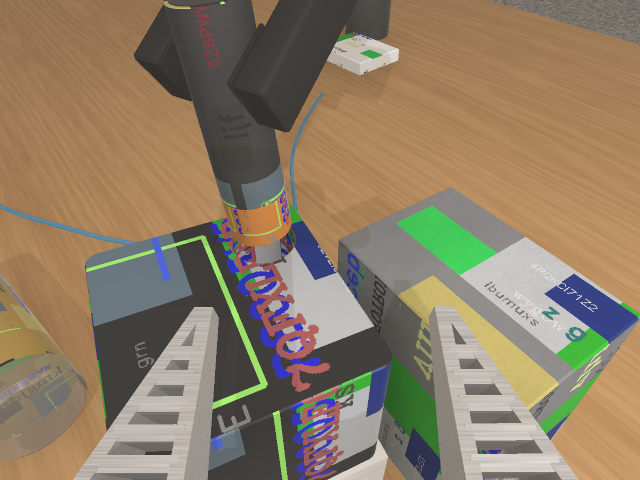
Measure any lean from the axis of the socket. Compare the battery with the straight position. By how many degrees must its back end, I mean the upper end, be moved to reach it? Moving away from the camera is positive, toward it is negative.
-2°
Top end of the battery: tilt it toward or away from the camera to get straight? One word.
toward
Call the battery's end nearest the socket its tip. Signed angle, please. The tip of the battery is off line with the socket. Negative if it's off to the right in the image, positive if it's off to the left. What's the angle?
-5°
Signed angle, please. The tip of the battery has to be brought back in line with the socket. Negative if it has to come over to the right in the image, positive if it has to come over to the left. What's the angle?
5°
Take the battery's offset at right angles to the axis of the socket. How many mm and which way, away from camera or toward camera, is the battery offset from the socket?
1.9 mm toward the camera.
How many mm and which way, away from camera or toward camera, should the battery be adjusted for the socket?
1.9 mm away from the camera.
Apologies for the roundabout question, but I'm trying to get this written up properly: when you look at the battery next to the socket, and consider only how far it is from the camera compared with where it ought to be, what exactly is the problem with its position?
It's too close to the camera
